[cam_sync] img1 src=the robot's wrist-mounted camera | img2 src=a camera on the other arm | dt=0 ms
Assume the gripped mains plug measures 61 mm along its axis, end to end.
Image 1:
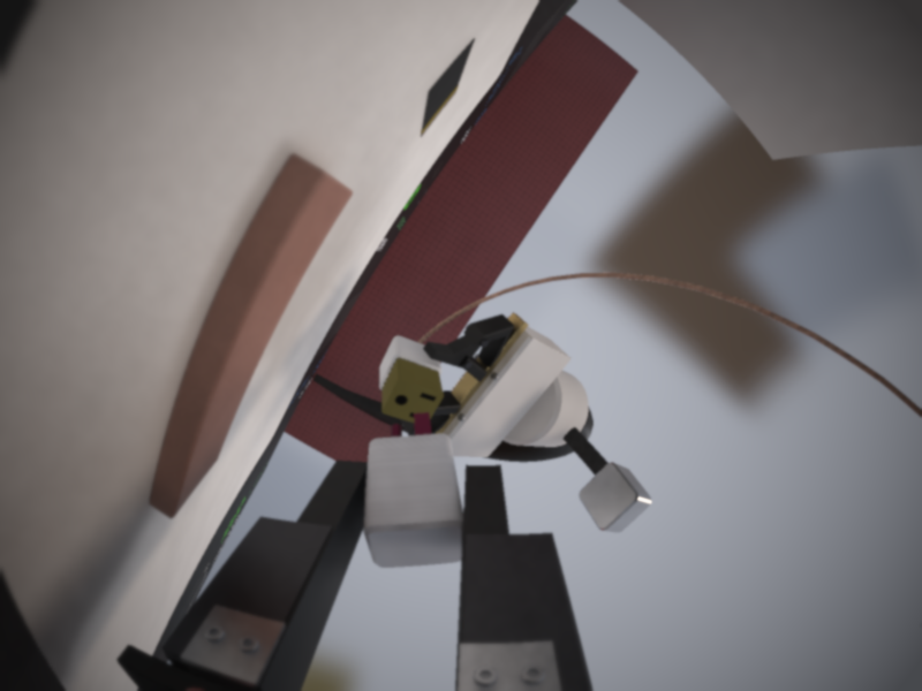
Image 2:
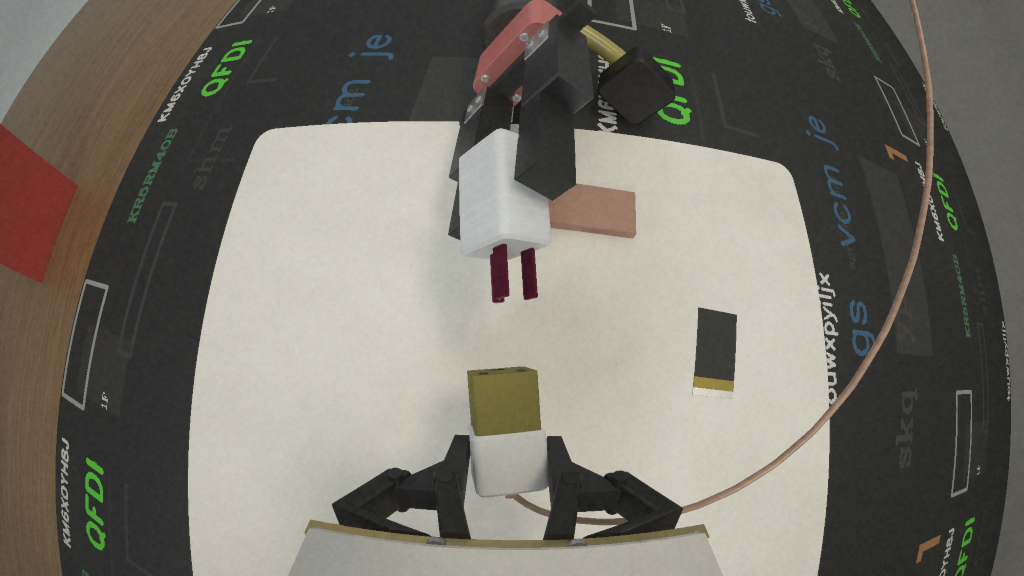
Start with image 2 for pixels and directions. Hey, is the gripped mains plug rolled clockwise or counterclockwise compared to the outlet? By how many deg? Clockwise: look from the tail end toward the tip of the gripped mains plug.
Counterclockwise, 28°

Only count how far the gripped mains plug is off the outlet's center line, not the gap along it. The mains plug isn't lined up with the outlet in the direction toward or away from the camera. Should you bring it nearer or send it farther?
Nearer

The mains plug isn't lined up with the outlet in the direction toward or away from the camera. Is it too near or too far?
Too far

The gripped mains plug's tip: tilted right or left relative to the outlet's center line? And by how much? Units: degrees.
Left, 1°

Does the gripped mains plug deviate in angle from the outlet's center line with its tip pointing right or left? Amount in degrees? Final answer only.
Left, 1°

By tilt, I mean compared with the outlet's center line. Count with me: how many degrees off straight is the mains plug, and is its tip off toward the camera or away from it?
3 degrees, toward the camera.

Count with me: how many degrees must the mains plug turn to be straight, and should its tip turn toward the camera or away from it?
3 degrees, away from the camera.

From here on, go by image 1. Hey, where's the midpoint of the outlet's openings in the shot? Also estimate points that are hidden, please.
(412, 403)

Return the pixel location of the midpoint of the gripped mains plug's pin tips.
(410, 426)

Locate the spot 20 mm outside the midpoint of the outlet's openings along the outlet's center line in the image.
(415, 431)

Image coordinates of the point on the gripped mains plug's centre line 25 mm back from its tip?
(412, 468)

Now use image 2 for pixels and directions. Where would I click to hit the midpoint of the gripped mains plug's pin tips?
(508, 300)

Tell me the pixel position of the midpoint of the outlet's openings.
(500, 370)

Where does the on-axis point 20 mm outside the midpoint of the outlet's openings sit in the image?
(496, 313)

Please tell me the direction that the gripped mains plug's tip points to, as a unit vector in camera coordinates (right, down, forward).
[0.06, 0.99, -0.16]

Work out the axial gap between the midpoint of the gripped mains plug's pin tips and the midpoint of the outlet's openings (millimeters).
24.5 mm

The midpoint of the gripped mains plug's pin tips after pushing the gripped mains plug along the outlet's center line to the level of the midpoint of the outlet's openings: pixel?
(512, 368)

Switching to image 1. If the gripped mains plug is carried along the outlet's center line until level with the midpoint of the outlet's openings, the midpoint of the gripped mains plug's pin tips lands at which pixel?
(407, 392)
